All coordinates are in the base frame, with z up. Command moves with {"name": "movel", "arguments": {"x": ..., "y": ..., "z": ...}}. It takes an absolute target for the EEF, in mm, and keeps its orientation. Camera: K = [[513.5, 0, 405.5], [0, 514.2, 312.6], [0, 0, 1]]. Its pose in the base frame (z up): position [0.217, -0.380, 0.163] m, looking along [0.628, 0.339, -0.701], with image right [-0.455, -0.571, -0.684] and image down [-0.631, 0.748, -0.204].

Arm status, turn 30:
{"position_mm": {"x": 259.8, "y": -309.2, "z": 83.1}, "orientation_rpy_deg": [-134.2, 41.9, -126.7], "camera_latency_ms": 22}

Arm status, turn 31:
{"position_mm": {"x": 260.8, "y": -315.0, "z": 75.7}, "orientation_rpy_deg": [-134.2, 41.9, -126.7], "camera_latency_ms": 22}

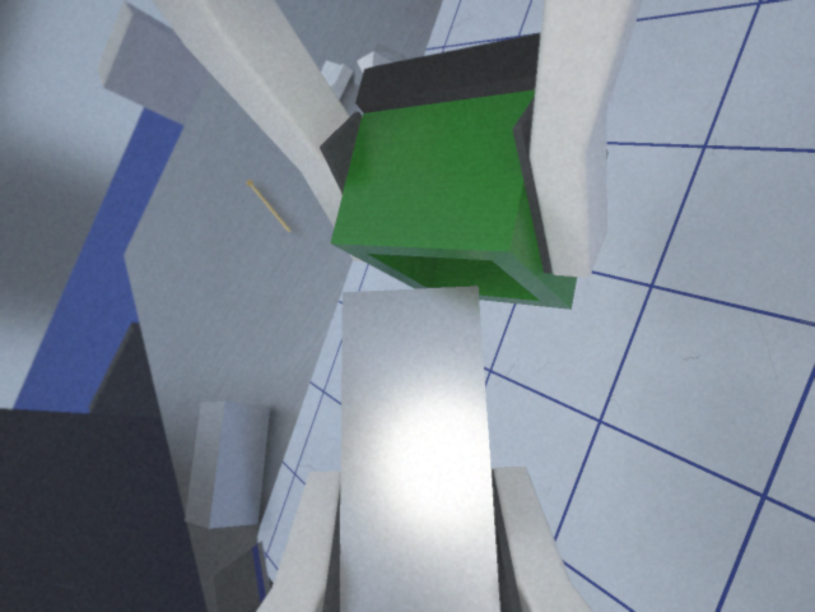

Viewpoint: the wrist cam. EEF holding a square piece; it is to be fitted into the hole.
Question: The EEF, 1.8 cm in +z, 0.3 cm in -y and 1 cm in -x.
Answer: {"name": "movel", "arguments": {"x": 250.8, "y": -318.0, "z": 93.7}}
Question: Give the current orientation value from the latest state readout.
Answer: [-134.2, 41.9, -126.7]
